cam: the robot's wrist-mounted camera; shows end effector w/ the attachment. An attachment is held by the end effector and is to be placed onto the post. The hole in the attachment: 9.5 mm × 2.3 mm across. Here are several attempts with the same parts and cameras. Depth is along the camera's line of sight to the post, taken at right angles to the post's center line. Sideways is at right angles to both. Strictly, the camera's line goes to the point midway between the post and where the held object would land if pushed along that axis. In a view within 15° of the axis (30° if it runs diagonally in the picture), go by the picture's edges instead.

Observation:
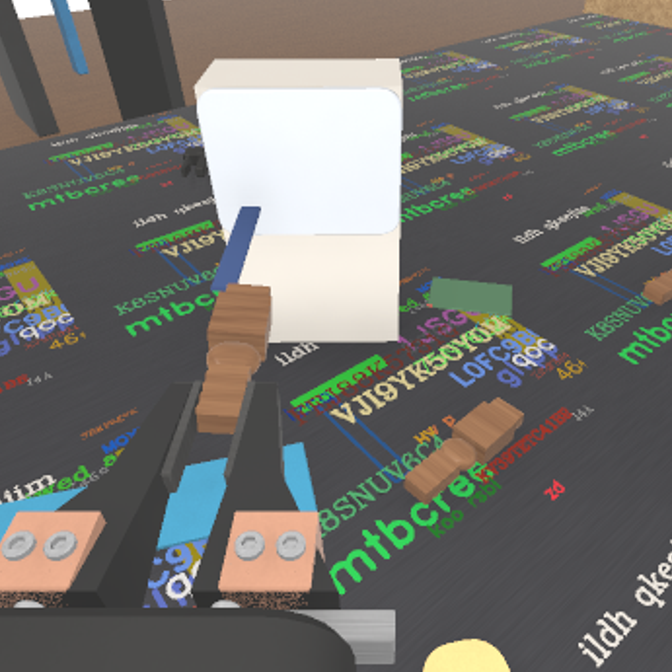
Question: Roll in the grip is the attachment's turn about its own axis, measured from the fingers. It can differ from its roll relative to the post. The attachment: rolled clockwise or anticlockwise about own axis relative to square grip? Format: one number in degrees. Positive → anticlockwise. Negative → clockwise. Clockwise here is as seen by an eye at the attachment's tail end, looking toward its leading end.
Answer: -8

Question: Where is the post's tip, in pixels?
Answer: (223, 289)

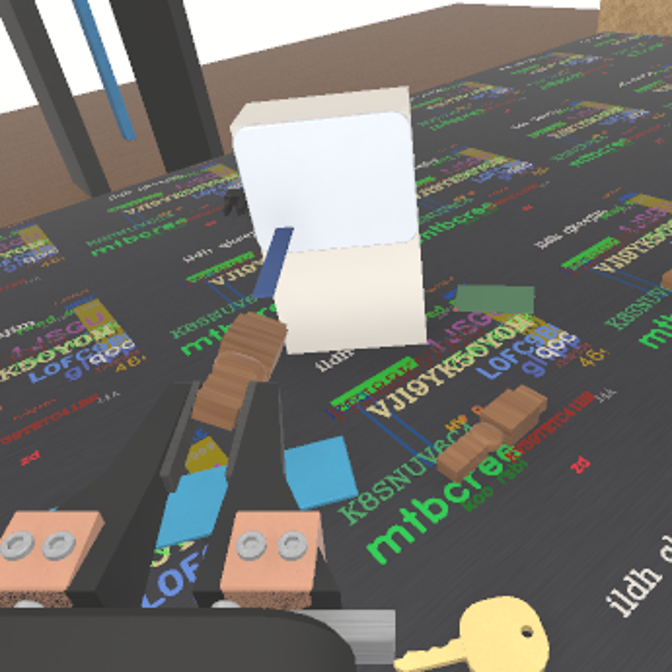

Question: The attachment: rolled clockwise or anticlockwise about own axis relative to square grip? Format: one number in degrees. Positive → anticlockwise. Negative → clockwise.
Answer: -20

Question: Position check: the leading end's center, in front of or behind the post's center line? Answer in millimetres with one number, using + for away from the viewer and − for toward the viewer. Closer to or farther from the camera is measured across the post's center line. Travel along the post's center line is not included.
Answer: -4.1

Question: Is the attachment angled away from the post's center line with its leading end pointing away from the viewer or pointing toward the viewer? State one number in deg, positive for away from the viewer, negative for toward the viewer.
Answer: 11

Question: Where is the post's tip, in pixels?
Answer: (262, 295)

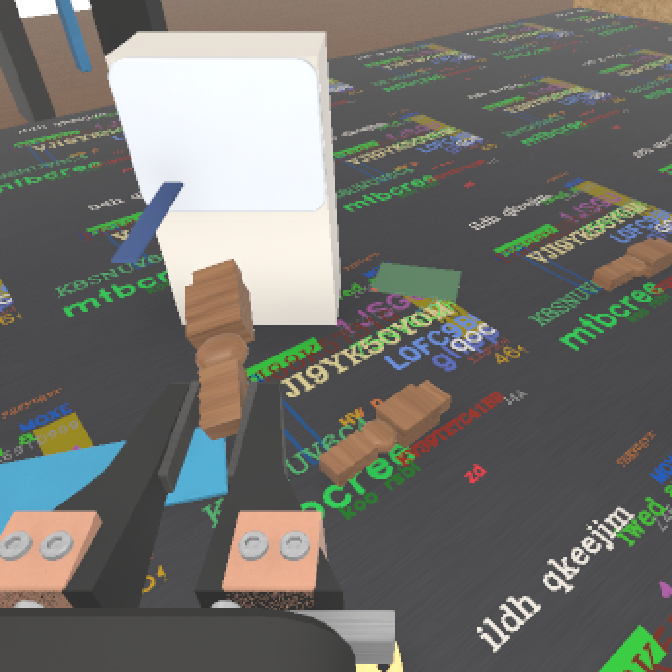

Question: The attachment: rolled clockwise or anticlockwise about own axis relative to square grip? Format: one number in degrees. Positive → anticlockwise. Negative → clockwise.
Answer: 13

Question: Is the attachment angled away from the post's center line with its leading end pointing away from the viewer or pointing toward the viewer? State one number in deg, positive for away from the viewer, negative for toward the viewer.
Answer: -4

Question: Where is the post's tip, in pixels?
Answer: (124, 261)

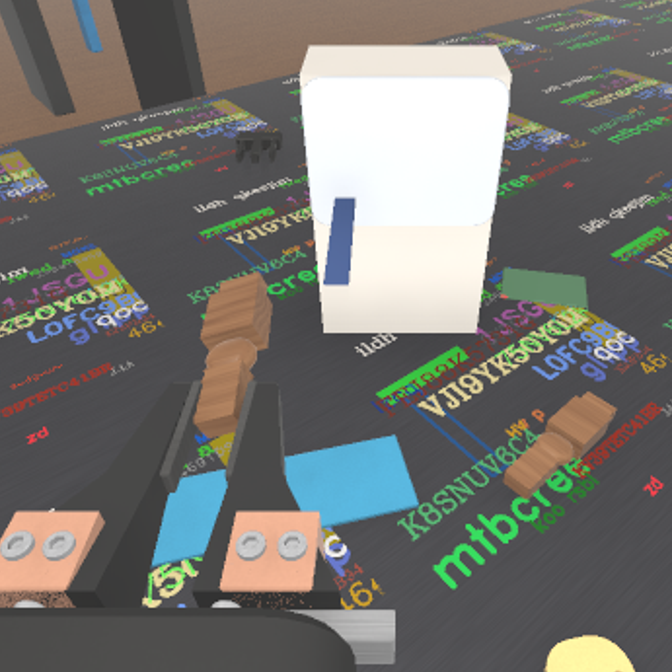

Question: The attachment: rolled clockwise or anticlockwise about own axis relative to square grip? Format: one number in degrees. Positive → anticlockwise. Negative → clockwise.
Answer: 17

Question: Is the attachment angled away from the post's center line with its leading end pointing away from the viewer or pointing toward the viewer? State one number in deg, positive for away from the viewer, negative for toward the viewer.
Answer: -2

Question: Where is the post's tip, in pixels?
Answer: (336, 283)
